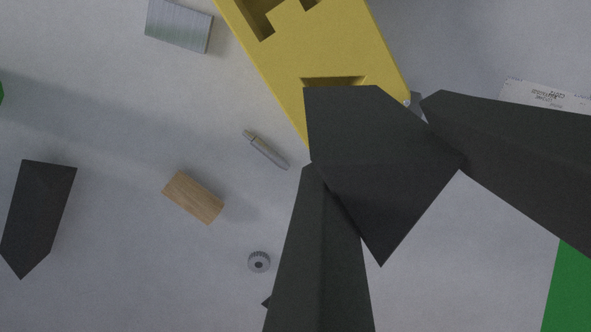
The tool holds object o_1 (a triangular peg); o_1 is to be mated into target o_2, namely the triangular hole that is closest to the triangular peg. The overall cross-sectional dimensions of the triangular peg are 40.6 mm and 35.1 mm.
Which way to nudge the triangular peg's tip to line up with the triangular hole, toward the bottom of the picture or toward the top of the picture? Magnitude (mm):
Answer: 0 mm
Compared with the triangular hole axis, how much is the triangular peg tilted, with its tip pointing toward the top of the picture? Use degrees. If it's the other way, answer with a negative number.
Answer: 0
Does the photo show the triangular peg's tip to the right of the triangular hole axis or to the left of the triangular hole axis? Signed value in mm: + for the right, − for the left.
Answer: 0
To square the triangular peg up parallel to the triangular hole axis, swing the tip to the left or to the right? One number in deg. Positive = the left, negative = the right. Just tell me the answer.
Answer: 0
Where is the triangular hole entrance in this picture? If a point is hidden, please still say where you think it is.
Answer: (333, 95)
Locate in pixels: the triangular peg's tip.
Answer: (338, 106)
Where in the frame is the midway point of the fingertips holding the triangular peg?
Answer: (383, 157)
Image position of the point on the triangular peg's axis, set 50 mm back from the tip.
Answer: (352, 132)
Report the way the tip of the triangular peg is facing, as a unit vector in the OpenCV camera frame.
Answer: [0.00, -0.39, 0.92]
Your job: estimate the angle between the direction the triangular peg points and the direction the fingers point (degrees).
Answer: 0°
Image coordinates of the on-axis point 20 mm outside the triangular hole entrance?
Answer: (336, 102)
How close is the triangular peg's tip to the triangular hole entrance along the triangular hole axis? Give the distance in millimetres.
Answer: Can't tell exactly from nearly end-on: probably 22 to 45 mm. A side view would help.
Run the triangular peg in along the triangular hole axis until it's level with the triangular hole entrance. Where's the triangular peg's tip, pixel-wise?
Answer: (333, 96)
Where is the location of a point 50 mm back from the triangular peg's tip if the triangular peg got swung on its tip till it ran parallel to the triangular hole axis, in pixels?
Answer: (352, 132)
